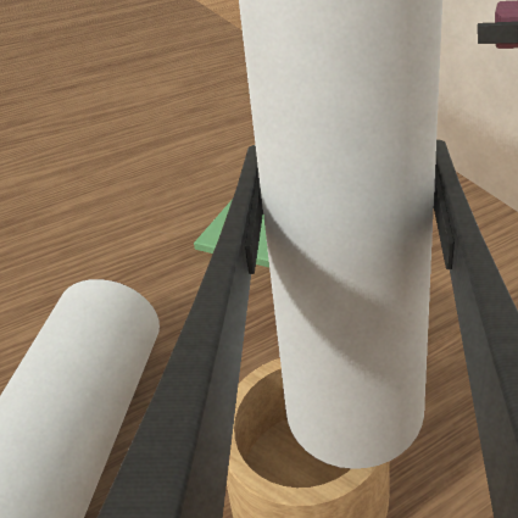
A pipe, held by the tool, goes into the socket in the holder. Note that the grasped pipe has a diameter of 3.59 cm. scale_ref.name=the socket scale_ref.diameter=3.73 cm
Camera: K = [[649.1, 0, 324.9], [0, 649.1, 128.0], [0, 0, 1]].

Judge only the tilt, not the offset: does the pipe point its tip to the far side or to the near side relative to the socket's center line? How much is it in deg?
0 degrees
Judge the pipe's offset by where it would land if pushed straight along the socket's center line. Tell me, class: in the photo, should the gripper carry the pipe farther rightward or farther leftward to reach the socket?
It should carry it farther leftward.
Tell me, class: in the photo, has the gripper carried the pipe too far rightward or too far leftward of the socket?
It has carried it too far rightward.
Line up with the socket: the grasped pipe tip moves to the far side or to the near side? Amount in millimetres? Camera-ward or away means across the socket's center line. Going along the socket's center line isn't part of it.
1 mm to the far side
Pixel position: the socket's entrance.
[304, 420]
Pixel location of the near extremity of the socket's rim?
[305, 487]
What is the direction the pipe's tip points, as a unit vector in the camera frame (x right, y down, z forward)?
[0.05, 0.87, 0.49]
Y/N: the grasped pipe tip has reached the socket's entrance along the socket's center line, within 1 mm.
No
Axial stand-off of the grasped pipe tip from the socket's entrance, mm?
7 mm
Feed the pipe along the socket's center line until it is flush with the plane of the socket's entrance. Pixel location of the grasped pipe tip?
[355, 419]
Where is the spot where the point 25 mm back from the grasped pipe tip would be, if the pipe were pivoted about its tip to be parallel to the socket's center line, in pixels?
[353, 334]
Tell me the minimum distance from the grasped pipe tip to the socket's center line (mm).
14
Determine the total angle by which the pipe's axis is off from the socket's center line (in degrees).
0
